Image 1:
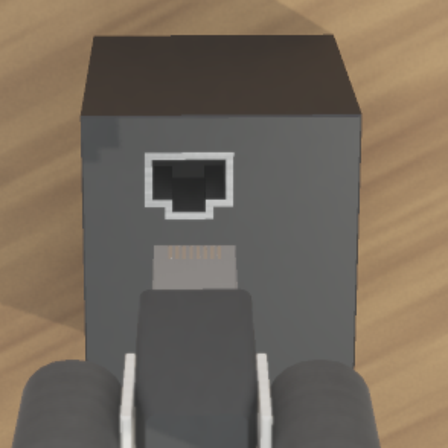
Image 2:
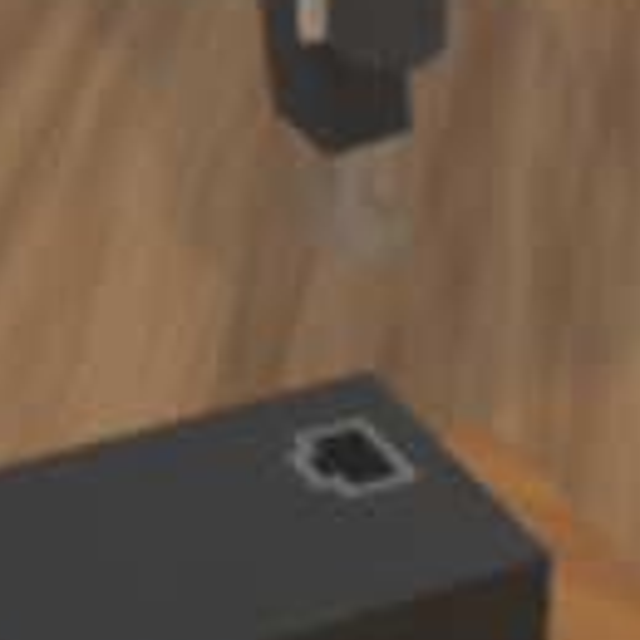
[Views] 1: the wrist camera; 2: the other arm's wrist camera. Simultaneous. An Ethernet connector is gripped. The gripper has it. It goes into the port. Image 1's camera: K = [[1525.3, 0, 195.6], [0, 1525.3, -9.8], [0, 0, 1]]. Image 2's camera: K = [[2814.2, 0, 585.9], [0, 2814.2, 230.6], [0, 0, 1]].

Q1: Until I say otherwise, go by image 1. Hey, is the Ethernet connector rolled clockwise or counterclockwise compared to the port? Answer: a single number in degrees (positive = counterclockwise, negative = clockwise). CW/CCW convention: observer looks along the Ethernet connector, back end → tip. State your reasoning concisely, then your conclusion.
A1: Across its tip, its midline runs from [154, 264] to [234, 264]
Matched to the port, that would run from [154, 264] to [234, 264]
So it's rolled about 0°
Answer: 0
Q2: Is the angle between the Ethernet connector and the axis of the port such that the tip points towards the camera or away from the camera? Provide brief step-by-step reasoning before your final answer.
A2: If it were straight, the Ethernet connector would be seen about 25° from end-on
It's seen about 31° from end-on
Its back end leans 31 - 25 = 6° away from the camera, so its tip points towards the camera
Answer: towards
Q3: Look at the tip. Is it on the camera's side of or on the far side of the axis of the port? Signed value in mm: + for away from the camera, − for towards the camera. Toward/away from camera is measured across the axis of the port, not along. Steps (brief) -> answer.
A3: Image 1: tip at [194, 264], port at [189, 179]
Image 2: tip at [353, 235], port at [354, 457]
Let g be the gap along the axis, d the offset away from image 1's camera, and s the offset to the right in image 1
s ≈ 0.4 mm
In image 1 it looks 12.2 mm out along the axis: 0.38 g + 0.93 d = 12.2
In image 2 it looks 25.2 mm out along the axis: 0.84 g - 0.26 d - 0.47 s = 25.2
Solving: g = 30.4 mm, d = 0.7 mm
Answer: 0.7
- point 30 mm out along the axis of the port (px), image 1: [191, 259]
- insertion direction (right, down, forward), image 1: [-0.02, -0.26, 0.96]
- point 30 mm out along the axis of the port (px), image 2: [357, 236]
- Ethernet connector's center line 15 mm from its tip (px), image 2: [342, 119]
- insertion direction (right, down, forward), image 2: [-0.05, 0.88, 0.47]
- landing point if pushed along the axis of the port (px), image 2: [351, 460]
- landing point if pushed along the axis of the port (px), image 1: [191, 183]
